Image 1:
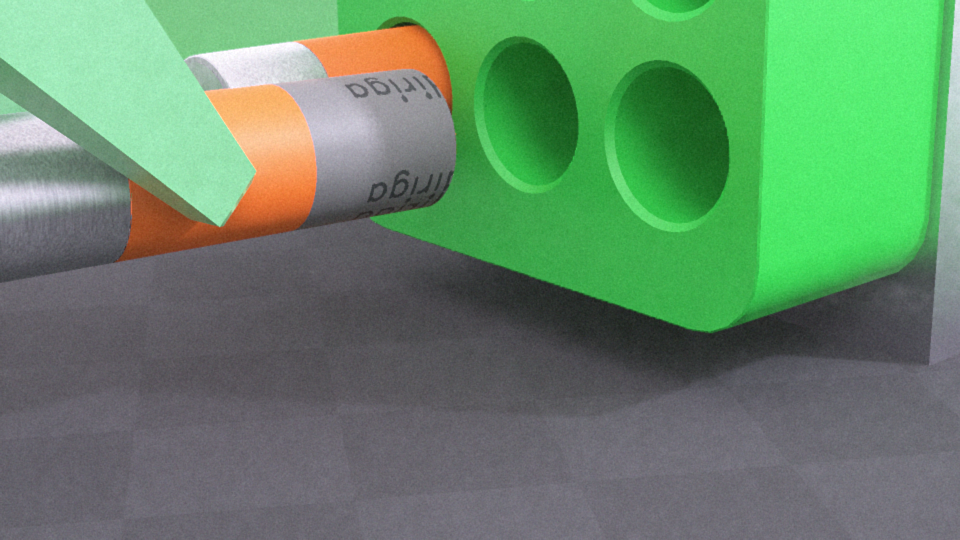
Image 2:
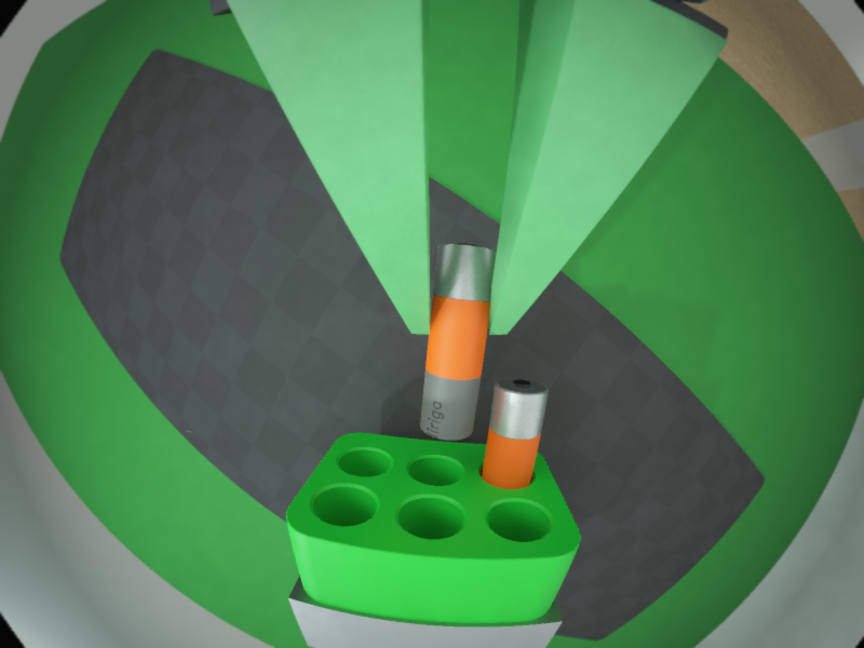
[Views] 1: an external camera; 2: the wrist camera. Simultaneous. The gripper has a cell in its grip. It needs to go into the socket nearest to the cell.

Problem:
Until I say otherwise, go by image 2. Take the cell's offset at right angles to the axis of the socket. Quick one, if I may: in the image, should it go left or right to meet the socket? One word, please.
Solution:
left
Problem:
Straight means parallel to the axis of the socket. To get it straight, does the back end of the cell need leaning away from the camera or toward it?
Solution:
Away from the camera
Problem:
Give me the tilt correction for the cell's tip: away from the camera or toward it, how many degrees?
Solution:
Toward the camera, 1.6°
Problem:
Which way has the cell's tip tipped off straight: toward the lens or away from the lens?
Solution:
Away from the lens, by 1.6°.
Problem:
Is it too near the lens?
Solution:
No
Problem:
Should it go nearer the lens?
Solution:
Yes
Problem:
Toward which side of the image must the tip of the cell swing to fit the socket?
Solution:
Right
